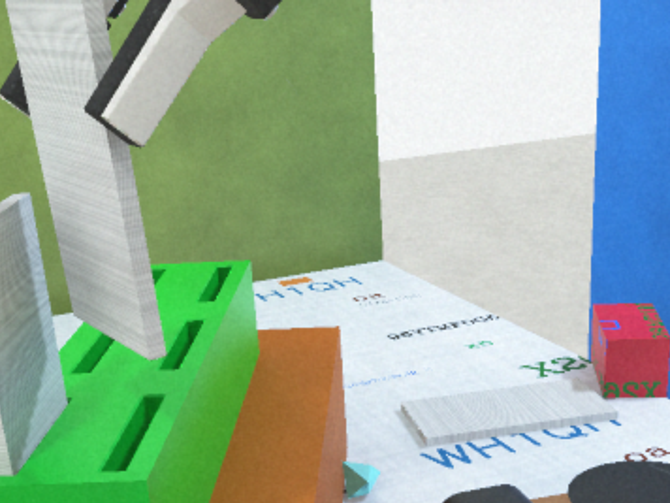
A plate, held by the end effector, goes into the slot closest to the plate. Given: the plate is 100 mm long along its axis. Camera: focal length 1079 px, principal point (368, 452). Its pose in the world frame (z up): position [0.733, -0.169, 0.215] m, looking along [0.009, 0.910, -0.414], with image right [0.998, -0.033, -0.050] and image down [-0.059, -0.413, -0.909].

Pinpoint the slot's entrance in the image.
(134, 429)

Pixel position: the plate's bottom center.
(117, 334)

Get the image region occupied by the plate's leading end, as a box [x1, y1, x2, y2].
[74, 312, 166, 361]

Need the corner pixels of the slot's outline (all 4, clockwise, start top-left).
(142, 395), (164, 394), (124, 470), (99, 471)

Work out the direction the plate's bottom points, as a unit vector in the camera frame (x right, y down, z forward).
[0.09, 0.90, 0.44]

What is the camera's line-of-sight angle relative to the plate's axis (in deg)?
72.0 degrees

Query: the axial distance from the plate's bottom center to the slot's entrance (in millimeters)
26.9 mm

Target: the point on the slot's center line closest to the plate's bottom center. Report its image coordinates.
(120, 334)

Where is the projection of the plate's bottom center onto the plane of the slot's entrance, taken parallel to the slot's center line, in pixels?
(132, 429)

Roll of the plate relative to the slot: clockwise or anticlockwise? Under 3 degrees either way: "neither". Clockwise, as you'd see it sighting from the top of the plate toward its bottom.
anticlockwise

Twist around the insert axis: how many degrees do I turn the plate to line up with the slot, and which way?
36.4°, clockwise

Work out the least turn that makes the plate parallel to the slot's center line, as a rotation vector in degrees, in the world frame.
[-1, 2, 0]

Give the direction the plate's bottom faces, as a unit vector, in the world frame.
[0.04, 0.03, -1.00]

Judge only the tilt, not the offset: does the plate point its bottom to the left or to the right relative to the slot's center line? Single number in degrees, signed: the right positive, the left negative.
2.5

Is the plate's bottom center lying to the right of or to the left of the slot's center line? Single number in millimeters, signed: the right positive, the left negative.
-0.6

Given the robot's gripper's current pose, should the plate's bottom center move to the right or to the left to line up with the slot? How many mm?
right, 0.6 mm
